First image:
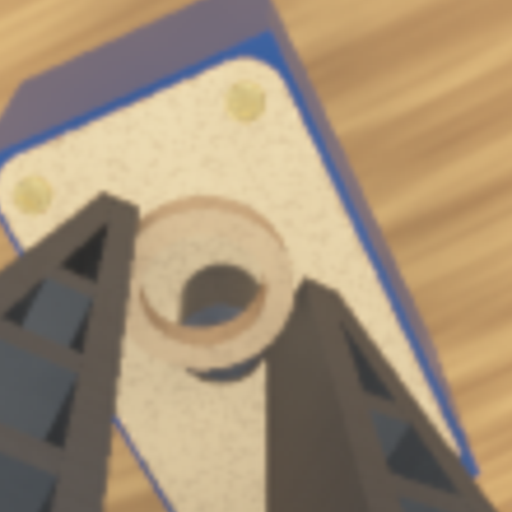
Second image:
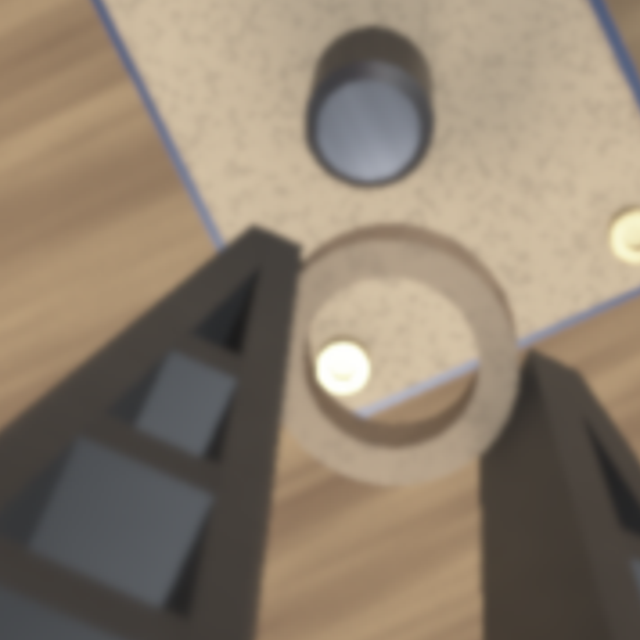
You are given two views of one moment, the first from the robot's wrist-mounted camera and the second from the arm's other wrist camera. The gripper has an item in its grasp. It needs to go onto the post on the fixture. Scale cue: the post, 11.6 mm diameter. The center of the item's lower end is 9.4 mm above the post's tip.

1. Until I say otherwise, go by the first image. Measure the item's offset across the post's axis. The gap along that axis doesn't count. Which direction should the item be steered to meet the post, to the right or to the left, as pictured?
It should be steered to the right.
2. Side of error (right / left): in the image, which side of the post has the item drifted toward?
Left
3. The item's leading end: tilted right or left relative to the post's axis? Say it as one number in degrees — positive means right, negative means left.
-3
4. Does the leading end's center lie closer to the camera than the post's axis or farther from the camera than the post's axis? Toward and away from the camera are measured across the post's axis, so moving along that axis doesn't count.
Closer
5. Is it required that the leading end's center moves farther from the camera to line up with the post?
Yes
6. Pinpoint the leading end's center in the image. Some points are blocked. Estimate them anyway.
[201, 274]
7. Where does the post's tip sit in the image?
[221, 350]
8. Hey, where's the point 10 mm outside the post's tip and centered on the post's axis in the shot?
[221, 389]
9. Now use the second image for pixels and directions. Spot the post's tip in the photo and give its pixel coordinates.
[368, 130]
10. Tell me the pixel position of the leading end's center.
[394, 341]
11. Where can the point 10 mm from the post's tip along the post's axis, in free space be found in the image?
[365, 167]
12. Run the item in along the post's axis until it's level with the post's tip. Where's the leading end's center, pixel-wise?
[395, 295]
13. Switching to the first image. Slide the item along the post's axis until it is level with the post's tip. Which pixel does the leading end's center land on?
[203, 243]
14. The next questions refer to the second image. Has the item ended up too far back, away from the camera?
Yes
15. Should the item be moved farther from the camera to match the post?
No
